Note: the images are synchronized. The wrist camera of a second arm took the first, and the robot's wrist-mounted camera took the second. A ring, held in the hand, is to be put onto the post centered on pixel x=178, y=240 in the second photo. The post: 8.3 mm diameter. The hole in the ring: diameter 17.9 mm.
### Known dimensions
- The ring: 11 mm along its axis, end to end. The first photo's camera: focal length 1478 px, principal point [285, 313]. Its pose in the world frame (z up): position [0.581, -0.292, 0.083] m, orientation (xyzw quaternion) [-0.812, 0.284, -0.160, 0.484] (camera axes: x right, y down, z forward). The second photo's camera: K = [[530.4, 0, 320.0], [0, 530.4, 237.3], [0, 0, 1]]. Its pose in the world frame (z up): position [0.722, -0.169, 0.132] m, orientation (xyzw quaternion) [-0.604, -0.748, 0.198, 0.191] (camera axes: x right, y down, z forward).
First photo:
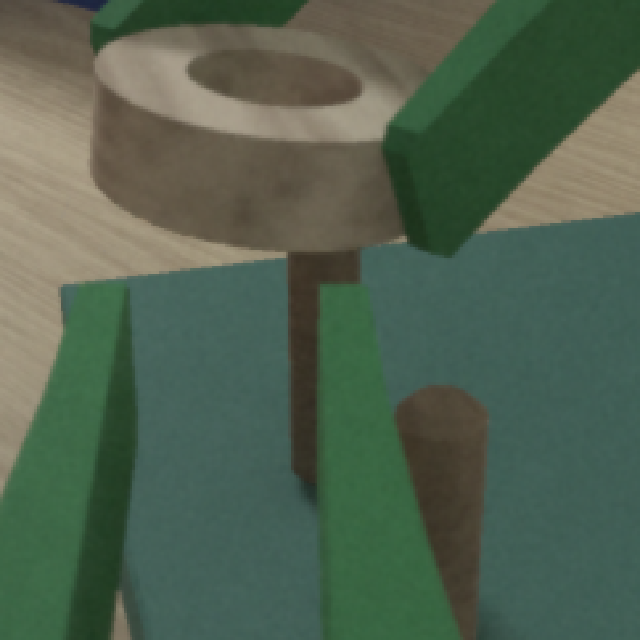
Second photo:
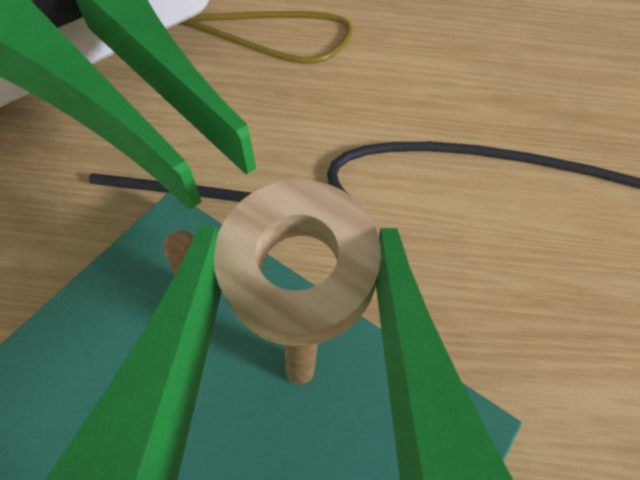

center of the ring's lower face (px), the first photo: [264, 180]
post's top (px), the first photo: [442, 400]
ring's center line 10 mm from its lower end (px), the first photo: [274, 86]
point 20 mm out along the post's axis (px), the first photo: [450, 189]
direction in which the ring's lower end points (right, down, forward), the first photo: [-0.11, 0.89, 0.44]
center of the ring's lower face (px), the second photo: [300, 270]
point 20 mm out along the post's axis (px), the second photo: [162, 194]
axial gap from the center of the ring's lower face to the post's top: 8.2 mm
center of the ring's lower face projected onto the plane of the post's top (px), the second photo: [299, 286]
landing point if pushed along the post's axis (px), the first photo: [266, 252]
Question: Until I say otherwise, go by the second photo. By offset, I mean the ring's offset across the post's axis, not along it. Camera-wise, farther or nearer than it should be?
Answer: Nearer
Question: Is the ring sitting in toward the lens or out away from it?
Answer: in
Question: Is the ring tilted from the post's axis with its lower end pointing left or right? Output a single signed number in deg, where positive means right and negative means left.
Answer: 5
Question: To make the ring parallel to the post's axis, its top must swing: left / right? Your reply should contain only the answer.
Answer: right
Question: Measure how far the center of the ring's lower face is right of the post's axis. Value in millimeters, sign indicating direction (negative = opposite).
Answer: 27.6
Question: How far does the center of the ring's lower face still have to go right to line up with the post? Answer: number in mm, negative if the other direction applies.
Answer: -27.6
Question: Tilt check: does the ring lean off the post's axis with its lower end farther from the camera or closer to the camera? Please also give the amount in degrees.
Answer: farther, 5°
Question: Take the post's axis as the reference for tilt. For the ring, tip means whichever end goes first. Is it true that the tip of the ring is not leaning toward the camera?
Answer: Yes
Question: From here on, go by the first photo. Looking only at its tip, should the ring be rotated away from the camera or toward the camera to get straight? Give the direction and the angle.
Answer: Away from the camera, 2°
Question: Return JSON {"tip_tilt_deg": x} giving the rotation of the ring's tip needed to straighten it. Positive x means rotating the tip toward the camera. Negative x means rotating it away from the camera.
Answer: {"tip_tilt_deg": -2}
